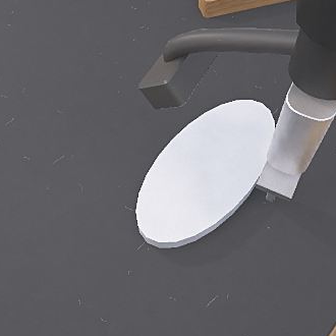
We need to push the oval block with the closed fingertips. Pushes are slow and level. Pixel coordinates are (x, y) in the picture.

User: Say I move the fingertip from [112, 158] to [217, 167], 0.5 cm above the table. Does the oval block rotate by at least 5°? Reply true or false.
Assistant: false
